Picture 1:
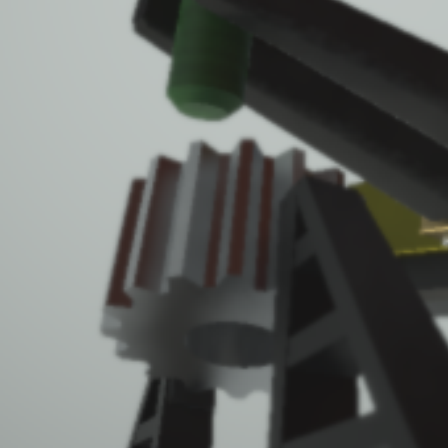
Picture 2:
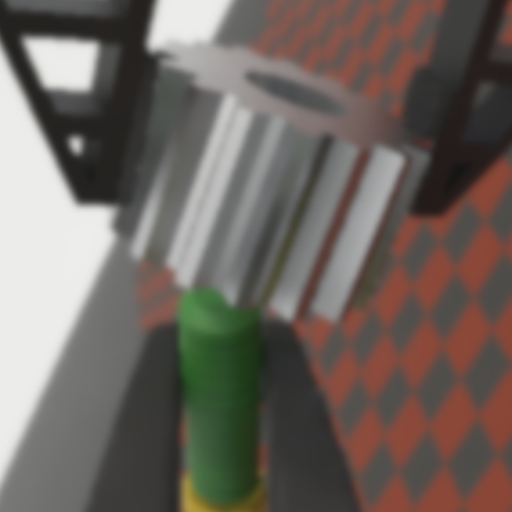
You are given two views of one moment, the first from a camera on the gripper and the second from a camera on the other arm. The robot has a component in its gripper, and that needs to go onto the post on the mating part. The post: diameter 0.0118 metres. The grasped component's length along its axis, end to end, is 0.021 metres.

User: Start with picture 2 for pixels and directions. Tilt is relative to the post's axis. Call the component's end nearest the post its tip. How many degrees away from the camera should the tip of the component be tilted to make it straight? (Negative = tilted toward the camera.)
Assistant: 16°

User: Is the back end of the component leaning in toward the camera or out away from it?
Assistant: away

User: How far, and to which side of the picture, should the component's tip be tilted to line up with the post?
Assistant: 20° to the right

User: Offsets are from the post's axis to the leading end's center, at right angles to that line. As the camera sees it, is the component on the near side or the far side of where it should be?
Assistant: the near side

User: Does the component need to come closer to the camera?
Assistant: No.

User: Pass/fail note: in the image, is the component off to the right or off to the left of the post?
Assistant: Off to the right

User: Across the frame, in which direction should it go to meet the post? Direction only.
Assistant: left

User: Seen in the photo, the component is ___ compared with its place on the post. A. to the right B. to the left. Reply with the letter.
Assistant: A
